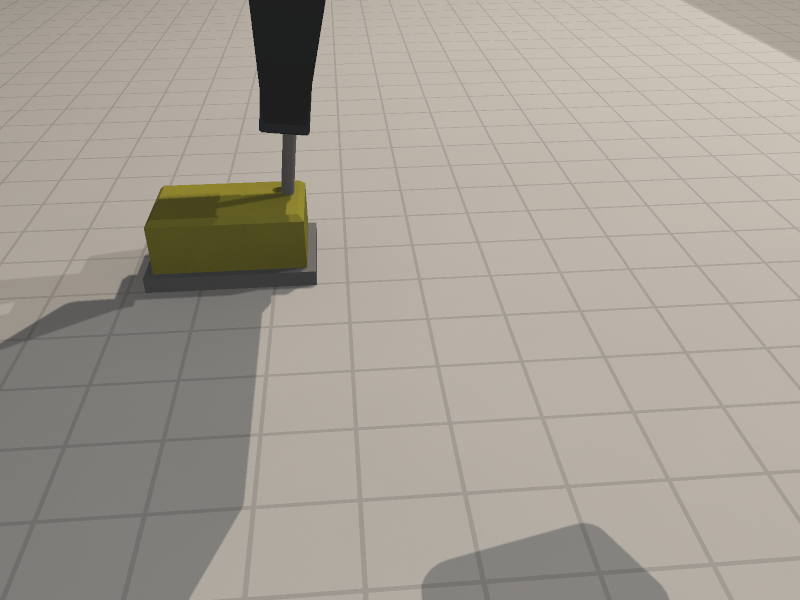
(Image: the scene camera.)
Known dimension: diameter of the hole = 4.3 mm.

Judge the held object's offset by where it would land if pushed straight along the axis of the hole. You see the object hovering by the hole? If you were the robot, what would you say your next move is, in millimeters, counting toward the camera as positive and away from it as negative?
-3 mm
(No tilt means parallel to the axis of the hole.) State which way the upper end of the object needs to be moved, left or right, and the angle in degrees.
Left, 6.1 degrees
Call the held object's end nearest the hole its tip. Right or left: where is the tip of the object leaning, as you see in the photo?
left
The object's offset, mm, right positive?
3 mm
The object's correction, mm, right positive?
-3 mm
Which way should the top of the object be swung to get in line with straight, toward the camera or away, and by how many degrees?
Away from the camera, 4.5°
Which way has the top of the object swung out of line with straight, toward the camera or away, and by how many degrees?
Toward the camera, 4.5°
